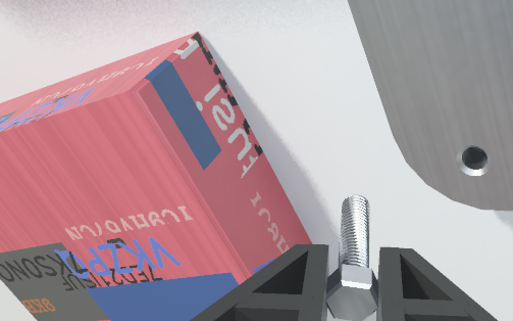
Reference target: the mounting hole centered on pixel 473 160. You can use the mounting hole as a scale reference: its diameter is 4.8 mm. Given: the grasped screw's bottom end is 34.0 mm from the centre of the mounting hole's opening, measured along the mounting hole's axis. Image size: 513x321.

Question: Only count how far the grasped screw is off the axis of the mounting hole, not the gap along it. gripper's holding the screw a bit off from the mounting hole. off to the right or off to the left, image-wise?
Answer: to the left
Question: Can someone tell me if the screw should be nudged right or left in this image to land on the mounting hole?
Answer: It should be nudged right.
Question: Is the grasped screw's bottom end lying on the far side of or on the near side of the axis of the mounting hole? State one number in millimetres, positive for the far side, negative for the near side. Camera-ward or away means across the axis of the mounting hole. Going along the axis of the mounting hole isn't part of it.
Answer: -8
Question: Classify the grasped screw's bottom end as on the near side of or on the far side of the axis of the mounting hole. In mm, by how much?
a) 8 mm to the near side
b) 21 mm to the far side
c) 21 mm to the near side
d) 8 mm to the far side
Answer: a
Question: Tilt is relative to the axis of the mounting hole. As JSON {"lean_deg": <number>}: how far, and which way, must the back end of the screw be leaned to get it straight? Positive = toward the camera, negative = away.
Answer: {"lean_deg": -8.6}
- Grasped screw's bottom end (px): (355, 205)
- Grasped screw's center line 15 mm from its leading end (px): (353, 275)
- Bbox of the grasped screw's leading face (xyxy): [341, 193, 370, 217]
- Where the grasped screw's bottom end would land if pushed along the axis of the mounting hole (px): (423, 90)
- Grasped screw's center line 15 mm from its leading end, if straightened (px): (314, 274)
